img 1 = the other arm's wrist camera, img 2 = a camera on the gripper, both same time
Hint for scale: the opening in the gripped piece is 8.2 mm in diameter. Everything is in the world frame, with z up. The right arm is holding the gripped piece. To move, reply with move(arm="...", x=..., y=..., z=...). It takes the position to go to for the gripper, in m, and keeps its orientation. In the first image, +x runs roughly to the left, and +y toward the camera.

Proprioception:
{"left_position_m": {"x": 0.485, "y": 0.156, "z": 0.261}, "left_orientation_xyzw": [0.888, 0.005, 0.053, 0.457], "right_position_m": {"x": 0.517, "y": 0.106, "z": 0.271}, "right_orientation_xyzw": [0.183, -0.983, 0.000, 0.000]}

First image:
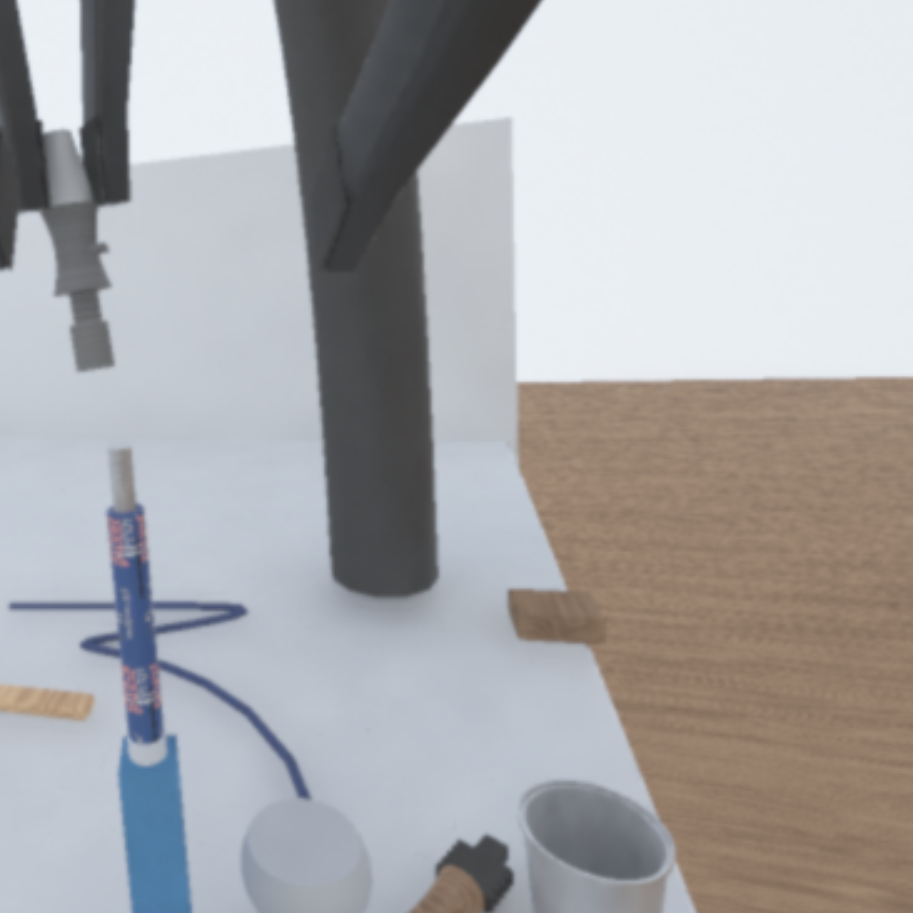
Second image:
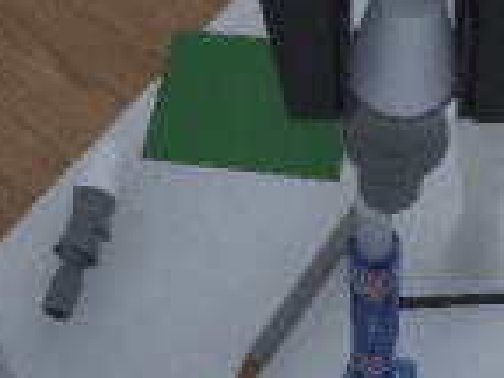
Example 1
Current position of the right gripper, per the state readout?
{"x": 0.517, "y": 0.106, "z": 0.271}

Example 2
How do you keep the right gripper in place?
move(arm="right", x=0.517, y=0.106, z=0.271)

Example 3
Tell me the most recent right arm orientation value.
[0.183, -0.983, 0.000, 0.000]
